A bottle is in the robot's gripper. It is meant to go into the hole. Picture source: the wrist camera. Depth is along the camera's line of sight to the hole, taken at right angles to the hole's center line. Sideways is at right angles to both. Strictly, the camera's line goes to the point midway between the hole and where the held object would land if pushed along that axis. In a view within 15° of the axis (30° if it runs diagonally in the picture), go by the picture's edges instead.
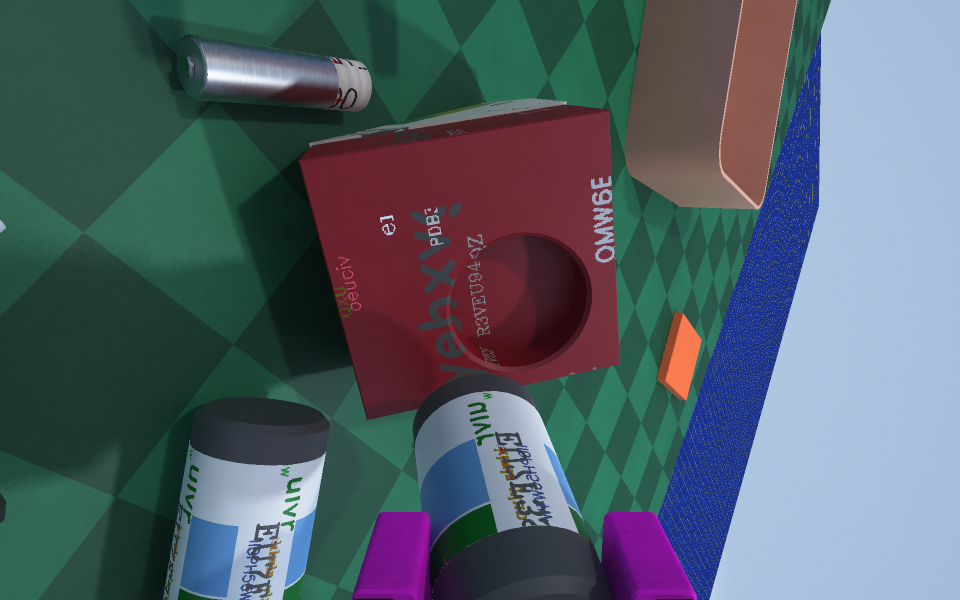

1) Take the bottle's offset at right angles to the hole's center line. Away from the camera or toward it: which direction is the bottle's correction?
Toward the camera.
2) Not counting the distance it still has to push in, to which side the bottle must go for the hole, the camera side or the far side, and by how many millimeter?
To the camera side, 18 mm.
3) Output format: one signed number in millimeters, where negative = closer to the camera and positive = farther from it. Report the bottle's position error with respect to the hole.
18
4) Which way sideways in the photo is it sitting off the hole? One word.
left
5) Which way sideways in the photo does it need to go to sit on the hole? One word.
right
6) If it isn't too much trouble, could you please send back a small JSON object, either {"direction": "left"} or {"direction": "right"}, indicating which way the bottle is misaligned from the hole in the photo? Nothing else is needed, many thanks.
{"direction": "left"}
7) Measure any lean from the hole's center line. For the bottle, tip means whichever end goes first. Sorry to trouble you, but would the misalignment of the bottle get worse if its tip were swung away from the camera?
No
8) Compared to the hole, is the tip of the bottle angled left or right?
Right.
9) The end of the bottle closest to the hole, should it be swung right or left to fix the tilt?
It should be swung left.
